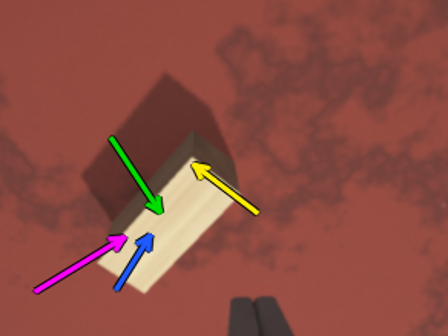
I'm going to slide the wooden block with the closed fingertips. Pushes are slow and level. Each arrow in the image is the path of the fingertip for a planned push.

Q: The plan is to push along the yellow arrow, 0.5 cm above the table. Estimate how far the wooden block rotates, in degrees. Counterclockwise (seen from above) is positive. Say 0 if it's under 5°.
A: 38
